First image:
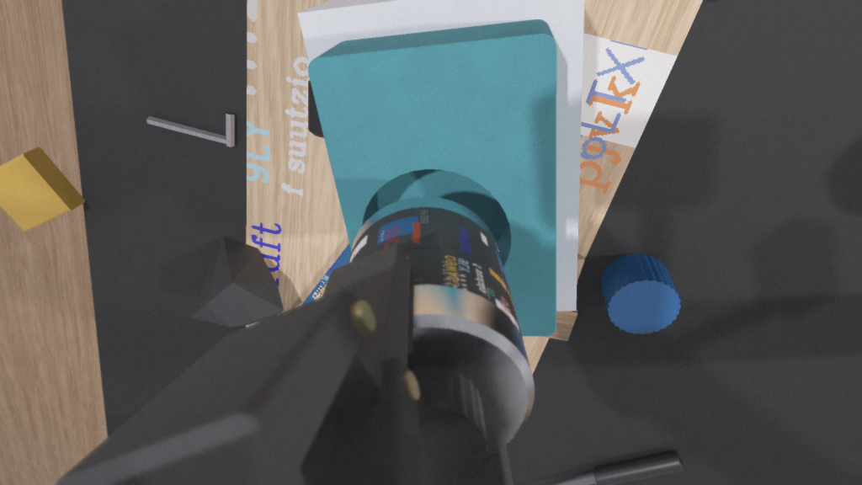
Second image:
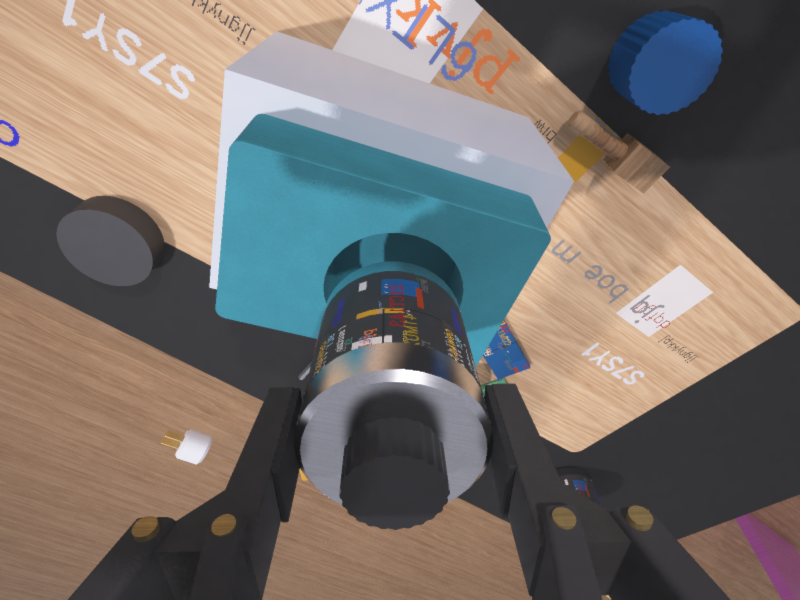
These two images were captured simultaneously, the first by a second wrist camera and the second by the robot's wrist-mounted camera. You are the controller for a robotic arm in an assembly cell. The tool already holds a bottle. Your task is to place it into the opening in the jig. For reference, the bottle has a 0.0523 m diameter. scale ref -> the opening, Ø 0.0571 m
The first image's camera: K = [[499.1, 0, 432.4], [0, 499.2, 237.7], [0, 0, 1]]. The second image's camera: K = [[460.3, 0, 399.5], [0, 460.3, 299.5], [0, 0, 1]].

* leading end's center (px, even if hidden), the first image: [424, 261]
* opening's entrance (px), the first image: [435, 238]
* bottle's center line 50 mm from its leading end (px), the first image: [426, 359]
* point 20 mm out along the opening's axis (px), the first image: [427, 268]
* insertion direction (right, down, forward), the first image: [0.14, -0.52, 0.85]
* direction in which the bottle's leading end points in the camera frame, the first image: [-0.02, -0.48, 0.88]
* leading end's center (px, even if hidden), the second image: [392, 321]
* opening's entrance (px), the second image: [393, 293]
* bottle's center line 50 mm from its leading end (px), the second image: [393, 411]
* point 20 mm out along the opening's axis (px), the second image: [392, 326]
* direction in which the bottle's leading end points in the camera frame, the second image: [-0.02, -0.48, 0.88]
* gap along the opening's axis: 15.1 mm
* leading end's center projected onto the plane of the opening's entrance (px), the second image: [392, 297]
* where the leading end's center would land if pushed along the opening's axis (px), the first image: [430, 239]
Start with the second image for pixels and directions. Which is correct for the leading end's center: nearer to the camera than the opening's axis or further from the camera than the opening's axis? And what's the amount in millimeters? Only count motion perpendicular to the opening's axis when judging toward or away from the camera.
further, 1.8 mm
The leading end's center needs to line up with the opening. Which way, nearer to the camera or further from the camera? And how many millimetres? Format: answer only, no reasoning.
nearer, 1.8 mm
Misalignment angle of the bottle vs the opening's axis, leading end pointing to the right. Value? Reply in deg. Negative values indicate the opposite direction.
-1
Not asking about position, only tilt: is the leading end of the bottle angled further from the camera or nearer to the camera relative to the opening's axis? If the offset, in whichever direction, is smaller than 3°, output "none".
further
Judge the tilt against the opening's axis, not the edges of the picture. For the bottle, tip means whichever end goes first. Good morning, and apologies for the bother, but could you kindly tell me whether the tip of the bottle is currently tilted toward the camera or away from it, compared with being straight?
Away
